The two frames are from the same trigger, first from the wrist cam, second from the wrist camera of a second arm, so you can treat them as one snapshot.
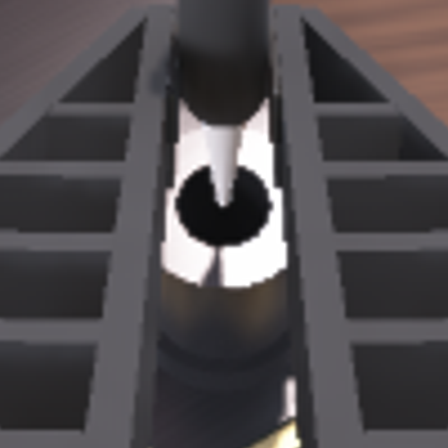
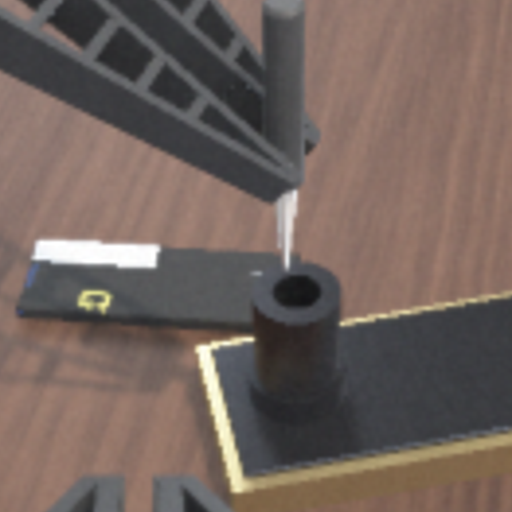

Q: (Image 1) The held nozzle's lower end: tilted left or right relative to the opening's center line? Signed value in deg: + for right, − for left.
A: 0

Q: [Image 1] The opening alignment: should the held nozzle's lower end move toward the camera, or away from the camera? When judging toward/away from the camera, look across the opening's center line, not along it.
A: Away

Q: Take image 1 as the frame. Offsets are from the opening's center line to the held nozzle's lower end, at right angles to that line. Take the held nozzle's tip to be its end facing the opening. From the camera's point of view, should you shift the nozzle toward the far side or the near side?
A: The far side
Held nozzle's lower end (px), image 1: (223, 201)
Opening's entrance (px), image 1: (223, 204)
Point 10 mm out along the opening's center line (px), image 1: (223, 169)
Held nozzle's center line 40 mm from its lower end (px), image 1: (224, 23)
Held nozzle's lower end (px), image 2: (285, 267)
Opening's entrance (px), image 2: (296, 291)
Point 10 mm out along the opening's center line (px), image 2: (297, 261)
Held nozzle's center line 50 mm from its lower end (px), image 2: (284, 93)
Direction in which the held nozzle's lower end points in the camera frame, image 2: [0.09, 0.65, 0.75]
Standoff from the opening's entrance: 0.007 m
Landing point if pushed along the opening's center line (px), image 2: (285, 289)
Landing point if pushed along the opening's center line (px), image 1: (223, 226)
